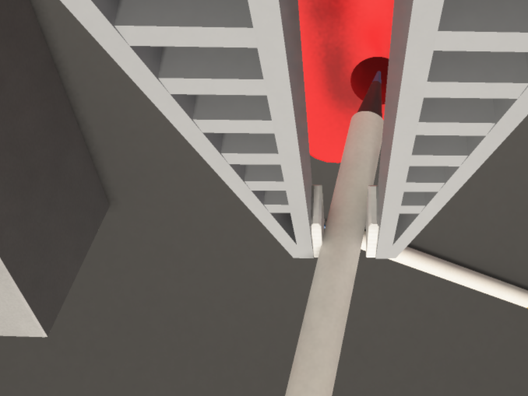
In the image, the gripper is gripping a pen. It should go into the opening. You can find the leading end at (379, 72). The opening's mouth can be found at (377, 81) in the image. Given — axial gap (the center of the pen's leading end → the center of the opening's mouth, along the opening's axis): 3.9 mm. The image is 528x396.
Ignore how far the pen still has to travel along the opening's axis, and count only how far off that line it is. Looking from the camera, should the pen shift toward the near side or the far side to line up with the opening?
Far side
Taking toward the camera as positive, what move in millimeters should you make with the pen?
-4.8 mm
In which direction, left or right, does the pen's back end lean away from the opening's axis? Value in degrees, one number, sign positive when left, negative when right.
7
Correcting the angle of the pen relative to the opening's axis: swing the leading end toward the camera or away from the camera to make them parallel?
away
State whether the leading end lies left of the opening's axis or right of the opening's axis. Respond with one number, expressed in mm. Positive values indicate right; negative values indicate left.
0.2
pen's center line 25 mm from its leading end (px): (360, 155)
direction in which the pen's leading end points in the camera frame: [0.16, -0.82, 0.55]
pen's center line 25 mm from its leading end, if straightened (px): (376, 138)
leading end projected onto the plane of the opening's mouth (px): (379, 63)
